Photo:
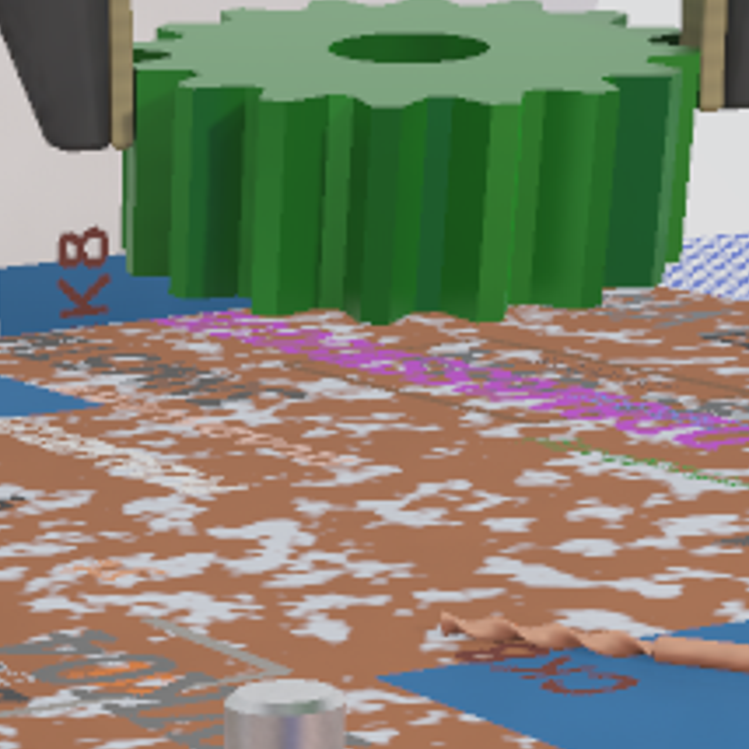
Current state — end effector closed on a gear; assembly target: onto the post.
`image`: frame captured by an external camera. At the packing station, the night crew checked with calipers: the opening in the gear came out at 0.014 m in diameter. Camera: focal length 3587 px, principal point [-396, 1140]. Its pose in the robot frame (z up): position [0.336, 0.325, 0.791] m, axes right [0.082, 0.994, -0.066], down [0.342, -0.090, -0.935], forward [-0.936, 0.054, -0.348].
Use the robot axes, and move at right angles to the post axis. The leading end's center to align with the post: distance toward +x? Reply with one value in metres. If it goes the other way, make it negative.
+0.0046
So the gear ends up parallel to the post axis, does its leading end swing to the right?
yes
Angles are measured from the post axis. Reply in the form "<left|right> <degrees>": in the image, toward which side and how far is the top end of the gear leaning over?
right 3
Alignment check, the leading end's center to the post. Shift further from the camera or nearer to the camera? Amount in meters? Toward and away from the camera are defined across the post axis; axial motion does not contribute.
nearer, 0.0075 m
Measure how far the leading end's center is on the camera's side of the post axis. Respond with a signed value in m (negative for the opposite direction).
-0.0075
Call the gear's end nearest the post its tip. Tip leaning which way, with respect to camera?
Away from the camera.
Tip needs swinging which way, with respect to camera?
Toward the camera.
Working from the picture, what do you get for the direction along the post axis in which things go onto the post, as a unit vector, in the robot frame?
[0.00, 0.00, -1.00]
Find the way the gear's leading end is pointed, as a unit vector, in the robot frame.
[-0.13, -0.01, -0.99]
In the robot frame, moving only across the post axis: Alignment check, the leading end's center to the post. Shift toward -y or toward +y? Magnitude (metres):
-y, 0.0115 m
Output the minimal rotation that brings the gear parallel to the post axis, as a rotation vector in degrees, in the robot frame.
[1, -7, 0]
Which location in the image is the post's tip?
[284, 691]
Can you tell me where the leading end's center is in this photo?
[396, 252]
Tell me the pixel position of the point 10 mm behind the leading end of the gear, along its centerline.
[402, 140]
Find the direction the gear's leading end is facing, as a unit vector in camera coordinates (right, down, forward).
[0.04, 0.89, 0.46]
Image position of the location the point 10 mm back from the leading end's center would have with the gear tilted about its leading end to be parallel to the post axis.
[397, 138]
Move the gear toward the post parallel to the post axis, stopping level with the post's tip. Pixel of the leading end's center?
[391, 669]
